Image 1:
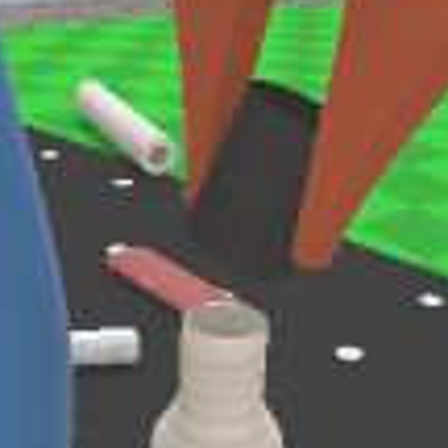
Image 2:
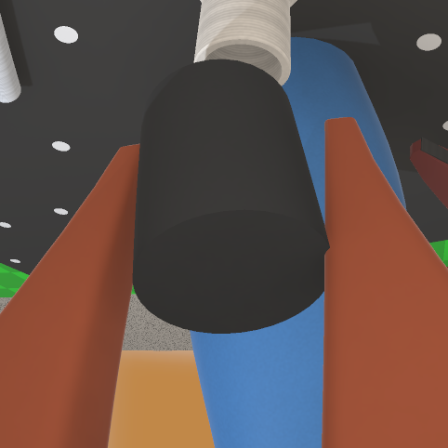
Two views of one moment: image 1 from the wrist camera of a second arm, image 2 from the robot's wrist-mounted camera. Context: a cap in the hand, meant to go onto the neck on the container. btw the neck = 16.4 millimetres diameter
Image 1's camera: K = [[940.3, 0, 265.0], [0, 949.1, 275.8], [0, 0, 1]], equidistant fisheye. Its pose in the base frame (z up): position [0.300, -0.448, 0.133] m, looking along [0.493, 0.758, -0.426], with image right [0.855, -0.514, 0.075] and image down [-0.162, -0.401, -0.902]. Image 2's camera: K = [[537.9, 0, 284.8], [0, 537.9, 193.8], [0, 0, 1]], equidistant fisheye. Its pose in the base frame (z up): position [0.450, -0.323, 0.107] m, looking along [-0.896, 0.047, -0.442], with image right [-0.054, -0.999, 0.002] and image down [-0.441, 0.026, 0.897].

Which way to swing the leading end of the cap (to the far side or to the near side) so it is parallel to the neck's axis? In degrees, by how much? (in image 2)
near side, 20.0 degrees
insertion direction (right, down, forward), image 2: [0.00, -0.90, 0.44]
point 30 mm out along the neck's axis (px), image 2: x=234, y=237
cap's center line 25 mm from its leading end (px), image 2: x=230, y=252
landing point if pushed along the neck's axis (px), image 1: x=234, y=309
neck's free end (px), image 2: x=241, y=70
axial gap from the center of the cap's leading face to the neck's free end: 13.0 mm
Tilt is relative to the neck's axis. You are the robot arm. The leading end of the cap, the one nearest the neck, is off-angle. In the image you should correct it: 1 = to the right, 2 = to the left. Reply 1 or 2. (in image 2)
1
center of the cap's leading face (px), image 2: x=217, y=123
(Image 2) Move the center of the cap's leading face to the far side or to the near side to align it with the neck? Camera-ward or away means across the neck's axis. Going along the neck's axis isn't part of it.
far side
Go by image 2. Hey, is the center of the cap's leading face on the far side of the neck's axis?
no
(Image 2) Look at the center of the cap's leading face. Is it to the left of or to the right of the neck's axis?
left
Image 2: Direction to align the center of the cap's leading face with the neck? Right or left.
right
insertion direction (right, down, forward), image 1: [-0.08, 0.90, 0.43]
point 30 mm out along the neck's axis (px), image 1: x=235, y=168
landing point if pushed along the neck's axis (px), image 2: x=222, y=58
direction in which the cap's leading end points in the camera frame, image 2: [-0.15, -0.69, 0.70]
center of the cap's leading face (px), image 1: x=238, y=247
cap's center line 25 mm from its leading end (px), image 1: x=297, y=130
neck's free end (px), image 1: x=225, y=319
